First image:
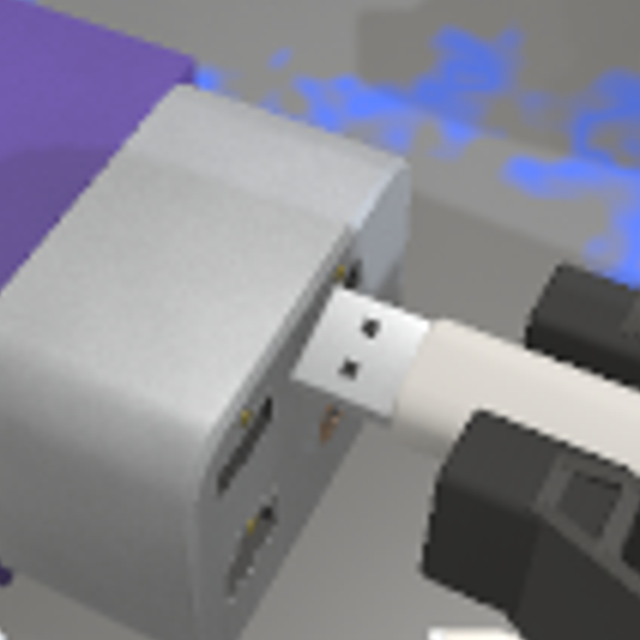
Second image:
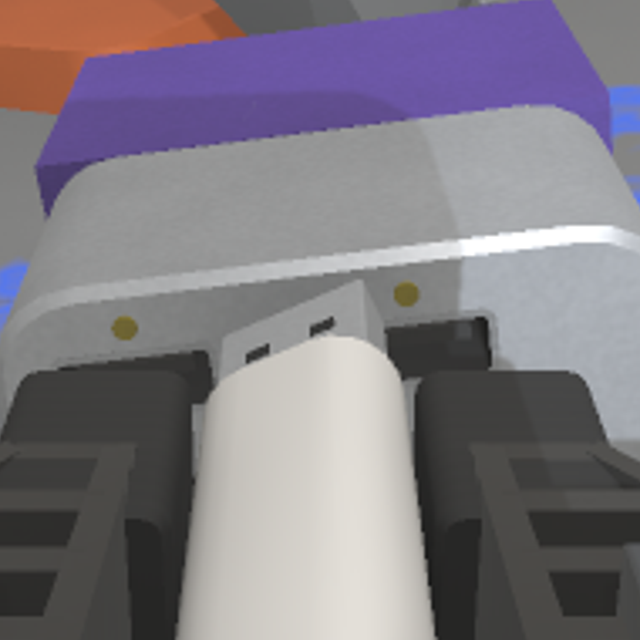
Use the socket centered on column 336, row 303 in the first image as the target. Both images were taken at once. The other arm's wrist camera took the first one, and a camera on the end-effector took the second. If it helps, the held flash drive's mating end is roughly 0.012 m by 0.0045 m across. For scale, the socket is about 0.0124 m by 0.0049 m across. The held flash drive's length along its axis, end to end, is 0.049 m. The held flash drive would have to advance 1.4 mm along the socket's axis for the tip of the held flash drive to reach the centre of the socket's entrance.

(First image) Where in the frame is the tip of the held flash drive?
x=315, y=337

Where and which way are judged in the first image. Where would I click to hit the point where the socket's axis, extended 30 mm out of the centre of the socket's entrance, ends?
x=582, y=398

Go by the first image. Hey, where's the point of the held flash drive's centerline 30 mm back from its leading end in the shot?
x=572, y=440

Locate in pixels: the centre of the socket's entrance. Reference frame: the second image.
x=413, y=351

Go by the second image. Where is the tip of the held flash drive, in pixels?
x=303, y=330

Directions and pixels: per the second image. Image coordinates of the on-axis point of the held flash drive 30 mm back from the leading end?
x=303, y=555

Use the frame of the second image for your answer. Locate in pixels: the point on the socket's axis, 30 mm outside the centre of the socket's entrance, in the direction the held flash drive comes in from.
x=446, y=578

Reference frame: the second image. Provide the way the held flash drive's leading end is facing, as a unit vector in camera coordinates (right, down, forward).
[0.00, -0.43, 0.90]

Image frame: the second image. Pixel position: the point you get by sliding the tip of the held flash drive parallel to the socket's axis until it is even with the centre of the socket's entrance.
x=303, y=322

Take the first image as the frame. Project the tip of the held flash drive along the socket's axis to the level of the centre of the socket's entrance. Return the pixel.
x=304, y=333

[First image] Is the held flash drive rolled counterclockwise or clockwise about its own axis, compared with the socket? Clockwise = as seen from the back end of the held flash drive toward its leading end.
counterclockwise

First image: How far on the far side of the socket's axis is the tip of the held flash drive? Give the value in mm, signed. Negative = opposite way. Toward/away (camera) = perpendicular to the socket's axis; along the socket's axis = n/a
-8.0

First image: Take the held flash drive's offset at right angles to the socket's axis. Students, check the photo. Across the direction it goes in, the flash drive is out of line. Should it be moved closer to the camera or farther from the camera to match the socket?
Farther

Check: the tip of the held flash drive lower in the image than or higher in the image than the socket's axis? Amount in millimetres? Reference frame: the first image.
lower, 4.5 mm

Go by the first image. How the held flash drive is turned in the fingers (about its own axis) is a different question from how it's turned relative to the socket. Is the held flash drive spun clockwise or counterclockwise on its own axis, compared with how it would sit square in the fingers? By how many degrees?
counterclockwise, 25°
